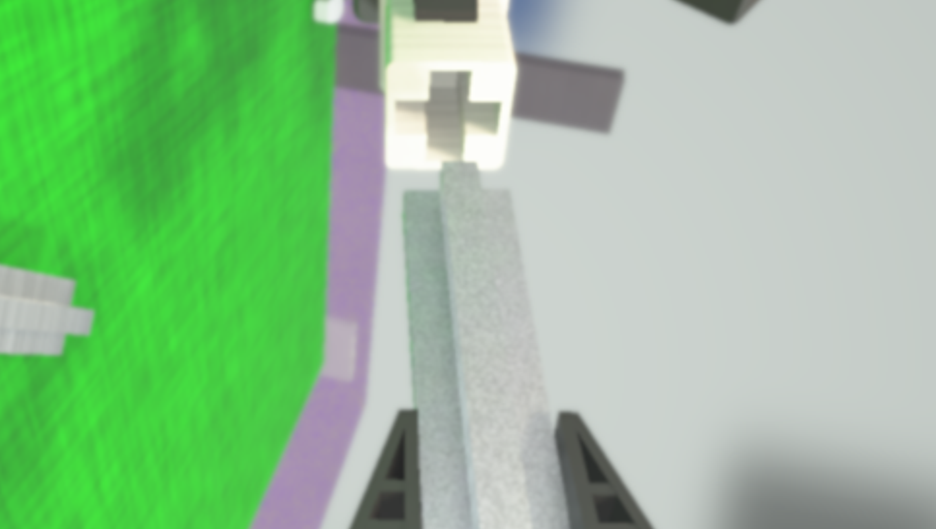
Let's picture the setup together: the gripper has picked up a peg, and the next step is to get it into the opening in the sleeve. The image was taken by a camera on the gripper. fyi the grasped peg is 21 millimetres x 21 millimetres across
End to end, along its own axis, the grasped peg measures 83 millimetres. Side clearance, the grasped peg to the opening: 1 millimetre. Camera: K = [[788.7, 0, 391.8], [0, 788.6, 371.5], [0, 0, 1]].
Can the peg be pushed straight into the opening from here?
No. Shift the peg 2 mm closer to the camera. Then guide it straight in.
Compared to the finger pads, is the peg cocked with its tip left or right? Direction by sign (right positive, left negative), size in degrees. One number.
-3
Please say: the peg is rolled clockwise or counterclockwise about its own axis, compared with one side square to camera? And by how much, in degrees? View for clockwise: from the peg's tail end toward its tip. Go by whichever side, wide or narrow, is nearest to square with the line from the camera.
Clockwise, 9°
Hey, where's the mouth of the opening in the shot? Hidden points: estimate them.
[447, 118]
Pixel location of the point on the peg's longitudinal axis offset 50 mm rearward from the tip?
[479, 412]
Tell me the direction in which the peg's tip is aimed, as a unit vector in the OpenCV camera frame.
[-0.03, -0.81, 0.59]
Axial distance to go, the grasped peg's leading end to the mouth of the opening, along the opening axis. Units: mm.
25 mm
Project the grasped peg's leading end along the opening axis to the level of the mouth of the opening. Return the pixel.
[448, 127]
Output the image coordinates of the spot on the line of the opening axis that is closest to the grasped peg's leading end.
[453, 193]
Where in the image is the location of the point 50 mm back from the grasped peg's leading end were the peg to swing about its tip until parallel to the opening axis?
[472, 408]
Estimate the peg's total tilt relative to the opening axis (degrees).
2°
